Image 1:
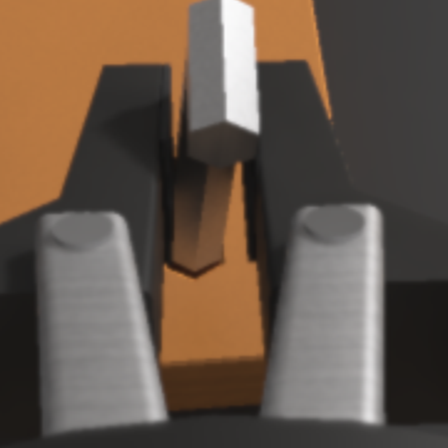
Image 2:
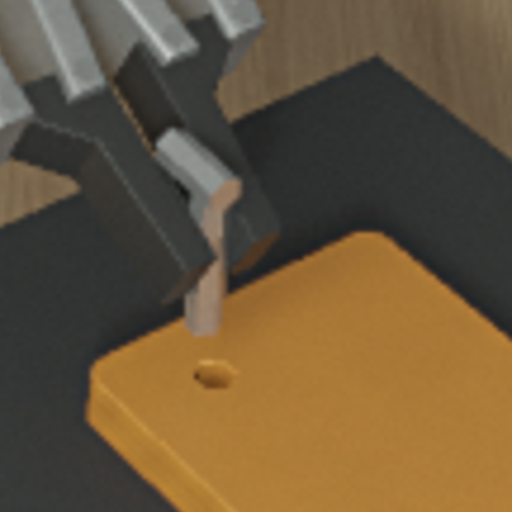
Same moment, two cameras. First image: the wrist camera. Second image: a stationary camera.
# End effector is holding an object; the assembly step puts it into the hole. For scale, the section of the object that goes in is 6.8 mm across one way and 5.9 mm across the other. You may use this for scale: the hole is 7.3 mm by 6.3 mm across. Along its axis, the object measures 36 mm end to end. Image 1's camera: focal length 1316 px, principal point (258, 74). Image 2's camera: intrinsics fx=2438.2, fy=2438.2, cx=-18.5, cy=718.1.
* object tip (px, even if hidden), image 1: (193, 247)
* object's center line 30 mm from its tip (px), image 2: (211, 196)
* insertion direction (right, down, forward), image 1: [-0.01, 0.66, 0.75]
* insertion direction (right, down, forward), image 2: [-0.05, 0.61, 0.79]
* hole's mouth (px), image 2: (214, 374)

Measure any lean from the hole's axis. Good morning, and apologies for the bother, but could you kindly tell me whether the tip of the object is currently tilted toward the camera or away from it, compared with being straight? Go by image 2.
Away

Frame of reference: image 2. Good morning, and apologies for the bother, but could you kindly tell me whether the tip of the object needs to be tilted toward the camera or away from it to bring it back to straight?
Toward

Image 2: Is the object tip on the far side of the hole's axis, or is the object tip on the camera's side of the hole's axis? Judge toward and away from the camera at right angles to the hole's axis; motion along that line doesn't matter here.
far side

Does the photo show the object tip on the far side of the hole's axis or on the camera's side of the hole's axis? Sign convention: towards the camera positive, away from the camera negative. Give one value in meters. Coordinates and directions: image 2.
-0.0034
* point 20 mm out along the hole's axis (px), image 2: (230, 289)
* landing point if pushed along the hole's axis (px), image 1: (195, 286)
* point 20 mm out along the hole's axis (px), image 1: (188, 144)
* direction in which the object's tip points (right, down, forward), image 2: [0.03, 0.57, 0.82]
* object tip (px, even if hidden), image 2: (202, 324)

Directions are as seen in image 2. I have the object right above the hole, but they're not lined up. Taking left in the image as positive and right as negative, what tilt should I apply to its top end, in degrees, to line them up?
-4°

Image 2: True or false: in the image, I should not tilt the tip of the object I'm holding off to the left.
False
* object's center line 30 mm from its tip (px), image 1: (217, 66)

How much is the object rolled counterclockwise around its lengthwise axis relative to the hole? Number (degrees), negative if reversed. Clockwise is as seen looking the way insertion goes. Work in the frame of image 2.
-3
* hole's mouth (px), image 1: (192, 250)
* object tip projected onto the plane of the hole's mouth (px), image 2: (197, 358)

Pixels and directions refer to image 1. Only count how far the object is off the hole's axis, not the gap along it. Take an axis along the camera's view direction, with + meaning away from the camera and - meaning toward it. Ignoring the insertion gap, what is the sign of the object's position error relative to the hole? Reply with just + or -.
-

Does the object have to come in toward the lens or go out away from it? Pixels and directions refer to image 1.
out
